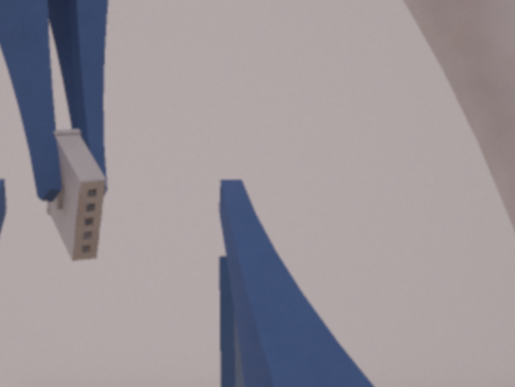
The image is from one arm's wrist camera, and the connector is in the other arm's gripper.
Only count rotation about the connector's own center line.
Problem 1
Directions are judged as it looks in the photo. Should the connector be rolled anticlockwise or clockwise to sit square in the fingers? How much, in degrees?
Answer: Clockwise, 13°
